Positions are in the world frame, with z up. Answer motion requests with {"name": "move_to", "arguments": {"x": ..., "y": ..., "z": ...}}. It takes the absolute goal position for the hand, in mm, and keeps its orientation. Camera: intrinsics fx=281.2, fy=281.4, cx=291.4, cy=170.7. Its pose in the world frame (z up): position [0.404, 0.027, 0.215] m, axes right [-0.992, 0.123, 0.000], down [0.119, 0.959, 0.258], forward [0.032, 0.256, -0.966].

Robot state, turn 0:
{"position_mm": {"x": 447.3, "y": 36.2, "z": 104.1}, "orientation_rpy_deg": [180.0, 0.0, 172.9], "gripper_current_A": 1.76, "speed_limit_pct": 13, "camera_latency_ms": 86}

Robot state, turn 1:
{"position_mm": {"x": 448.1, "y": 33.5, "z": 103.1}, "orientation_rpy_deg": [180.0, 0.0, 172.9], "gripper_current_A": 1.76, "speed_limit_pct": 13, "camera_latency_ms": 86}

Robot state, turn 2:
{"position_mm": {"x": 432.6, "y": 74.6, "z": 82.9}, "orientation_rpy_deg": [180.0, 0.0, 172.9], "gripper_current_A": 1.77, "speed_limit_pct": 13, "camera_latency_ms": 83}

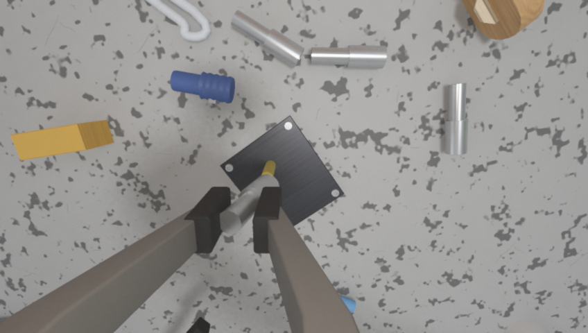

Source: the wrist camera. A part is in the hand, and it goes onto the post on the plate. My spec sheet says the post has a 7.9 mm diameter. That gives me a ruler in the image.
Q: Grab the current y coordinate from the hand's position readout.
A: 74.6 mm
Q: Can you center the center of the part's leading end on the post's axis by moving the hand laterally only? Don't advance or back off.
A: {"name": "move_to", "arguments": {"x": 435.0, "y": 75.4, "z": 82.9}}
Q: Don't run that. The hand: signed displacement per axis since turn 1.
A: {"x": -15.5, "y": 41.1, "z": -20.2}
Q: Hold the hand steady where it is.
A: {"name": "move_to", "arguments": {"x": 432.6, "y": 74.6, "z": 82.9}}
